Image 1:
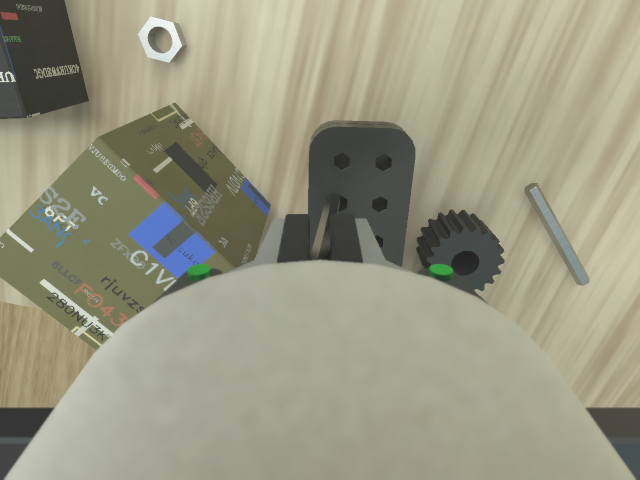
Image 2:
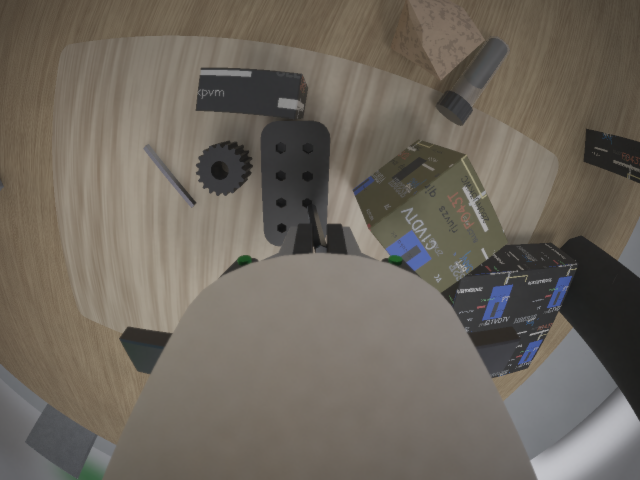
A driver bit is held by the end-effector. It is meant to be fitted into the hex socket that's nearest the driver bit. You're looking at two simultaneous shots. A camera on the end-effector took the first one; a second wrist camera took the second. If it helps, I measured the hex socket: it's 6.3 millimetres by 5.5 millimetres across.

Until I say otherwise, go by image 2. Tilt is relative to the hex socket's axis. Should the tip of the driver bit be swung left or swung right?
It should be swung right.
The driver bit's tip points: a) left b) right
a
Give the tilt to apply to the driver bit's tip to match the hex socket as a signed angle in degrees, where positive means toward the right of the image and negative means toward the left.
+6°
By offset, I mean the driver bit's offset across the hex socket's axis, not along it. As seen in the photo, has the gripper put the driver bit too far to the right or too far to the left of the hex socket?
It has put it too far to the right.
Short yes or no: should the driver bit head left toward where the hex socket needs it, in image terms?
Yes
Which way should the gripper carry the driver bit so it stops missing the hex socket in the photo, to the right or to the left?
It should carry it to the left.
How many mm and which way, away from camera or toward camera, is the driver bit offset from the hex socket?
1.9 mm away from the camera.
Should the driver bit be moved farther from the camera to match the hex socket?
No
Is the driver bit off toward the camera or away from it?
away
